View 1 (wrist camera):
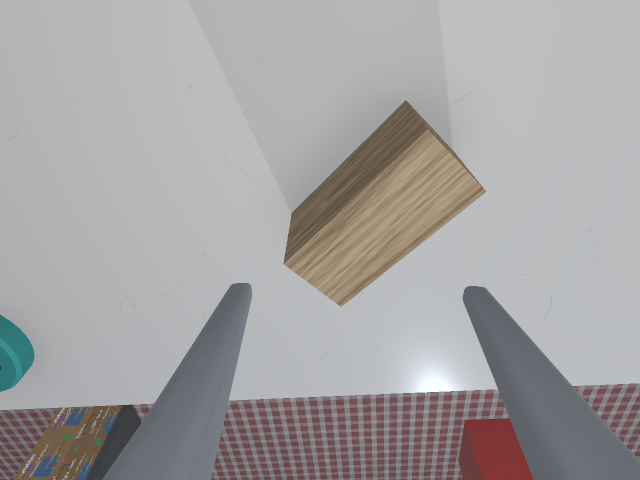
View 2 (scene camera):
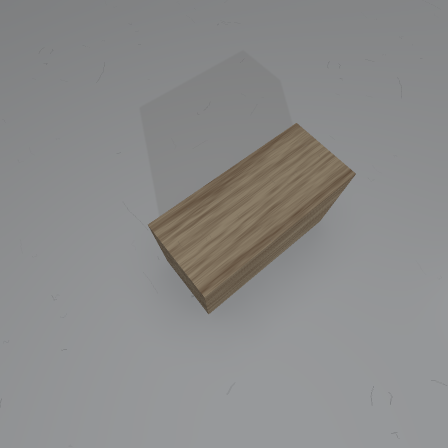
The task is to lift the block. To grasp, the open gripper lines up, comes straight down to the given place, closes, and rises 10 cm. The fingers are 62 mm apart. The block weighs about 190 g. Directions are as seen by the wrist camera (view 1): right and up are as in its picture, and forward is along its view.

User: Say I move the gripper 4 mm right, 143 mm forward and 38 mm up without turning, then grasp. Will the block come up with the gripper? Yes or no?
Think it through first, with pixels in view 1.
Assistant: Open fingertips: (295, 204) and (391, 205)
Their height above the table: 19 mm
Way in: a finger hits the block at (411, 239).
Answer: No
